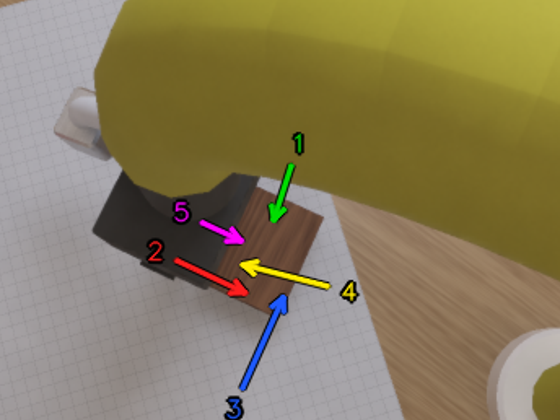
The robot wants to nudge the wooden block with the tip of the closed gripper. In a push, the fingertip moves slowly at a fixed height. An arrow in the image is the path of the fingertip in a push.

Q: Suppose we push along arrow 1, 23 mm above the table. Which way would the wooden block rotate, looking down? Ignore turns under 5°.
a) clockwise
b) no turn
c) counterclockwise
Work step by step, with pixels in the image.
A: The push goes from (291, 165) to (273, 219).
In the image, it goes mostly down.
The center of mass is at (263, 251).
The push's line passes through the center of mass.
Pushing down, through the center of mass, slides it with almost no turn.
Answer: b
